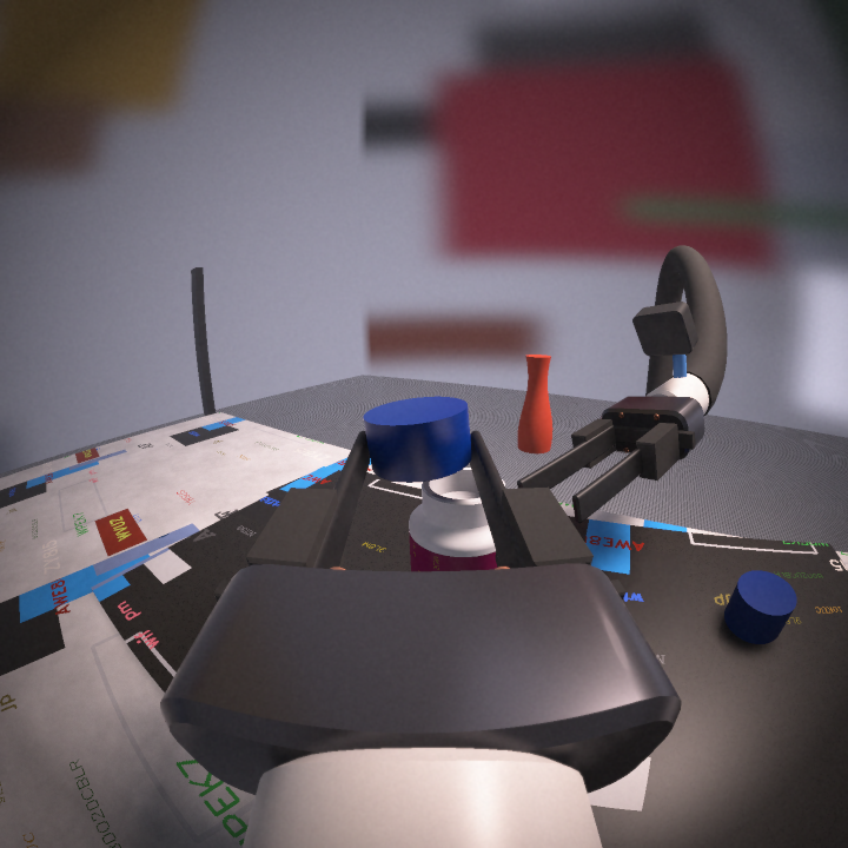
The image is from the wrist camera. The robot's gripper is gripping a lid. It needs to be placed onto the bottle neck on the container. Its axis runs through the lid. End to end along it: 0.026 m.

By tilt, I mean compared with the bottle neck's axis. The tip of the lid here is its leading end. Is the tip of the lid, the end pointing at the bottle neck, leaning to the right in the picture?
Yes

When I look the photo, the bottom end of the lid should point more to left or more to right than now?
left

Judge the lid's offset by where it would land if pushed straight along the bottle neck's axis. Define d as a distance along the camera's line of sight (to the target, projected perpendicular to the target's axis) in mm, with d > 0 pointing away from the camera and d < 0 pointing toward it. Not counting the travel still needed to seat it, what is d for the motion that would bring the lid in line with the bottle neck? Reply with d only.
6.6

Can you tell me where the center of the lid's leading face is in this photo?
(421, 460)

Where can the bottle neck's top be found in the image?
(463, 483)

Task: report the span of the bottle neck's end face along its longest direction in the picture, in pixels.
80

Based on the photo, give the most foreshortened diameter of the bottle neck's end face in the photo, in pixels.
35

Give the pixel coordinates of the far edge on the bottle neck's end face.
(461, 467)

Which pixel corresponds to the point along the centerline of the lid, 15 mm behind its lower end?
(418, 431)

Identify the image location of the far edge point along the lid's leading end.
(424, 443)

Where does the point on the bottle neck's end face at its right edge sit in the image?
(503, 482)

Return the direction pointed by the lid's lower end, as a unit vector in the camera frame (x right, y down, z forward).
[0.12, 0.96, 0.27]

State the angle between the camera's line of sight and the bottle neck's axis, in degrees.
64

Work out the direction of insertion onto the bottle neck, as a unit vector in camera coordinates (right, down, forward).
[0.03, 0.96, 0.27]

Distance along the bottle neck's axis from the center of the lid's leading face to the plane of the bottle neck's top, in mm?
15.6 mm

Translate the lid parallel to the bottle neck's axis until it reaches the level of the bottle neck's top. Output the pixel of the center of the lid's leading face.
(422, 489)
